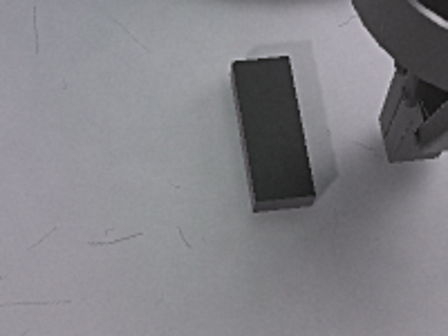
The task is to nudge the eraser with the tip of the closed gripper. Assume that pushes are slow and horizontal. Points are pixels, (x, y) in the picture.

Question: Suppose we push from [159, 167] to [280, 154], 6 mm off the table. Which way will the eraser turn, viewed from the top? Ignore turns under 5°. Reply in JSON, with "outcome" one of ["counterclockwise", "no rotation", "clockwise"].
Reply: {"outcome": "counterclockwise"}
